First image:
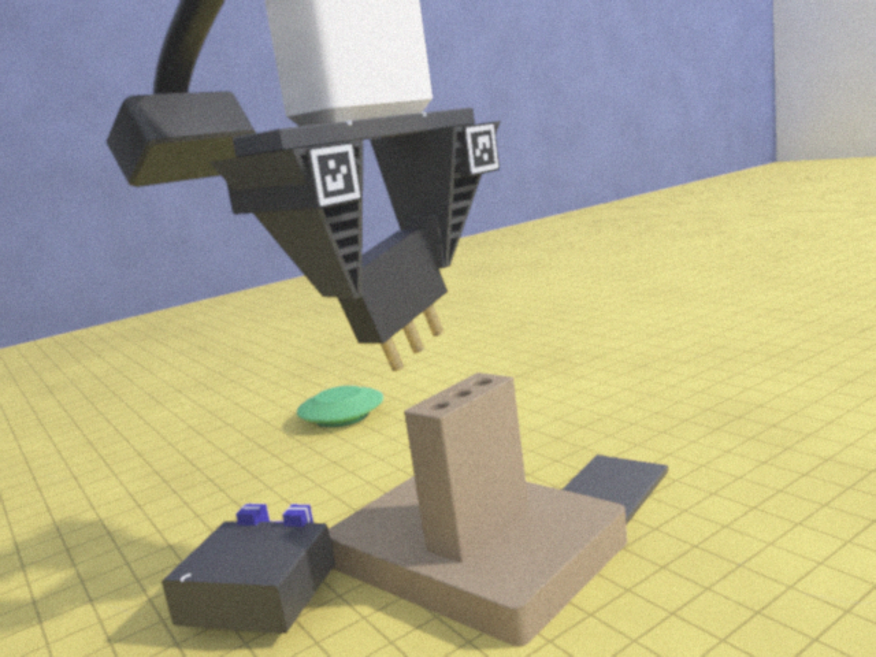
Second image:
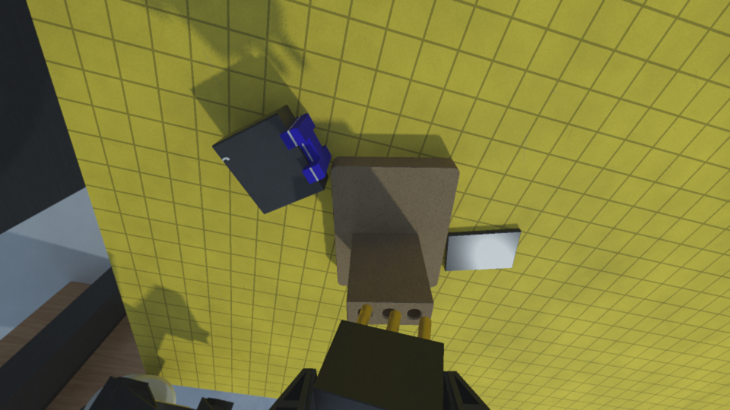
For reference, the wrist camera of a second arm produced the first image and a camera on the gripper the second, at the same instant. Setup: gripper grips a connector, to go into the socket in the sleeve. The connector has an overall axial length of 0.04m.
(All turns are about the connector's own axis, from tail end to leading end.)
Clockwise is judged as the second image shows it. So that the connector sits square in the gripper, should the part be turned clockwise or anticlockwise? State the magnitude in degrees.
1° anticlockwise
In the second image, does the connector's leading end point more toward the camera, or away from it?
away
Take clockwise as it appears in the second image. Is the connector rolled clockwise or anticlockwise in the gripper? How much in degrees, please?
1° clockwise
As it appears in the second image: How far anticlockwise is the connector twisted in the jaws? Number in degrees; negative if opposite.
-1
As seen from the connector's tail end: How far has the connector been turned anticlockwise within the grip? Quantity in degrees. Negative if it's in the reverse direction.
-1
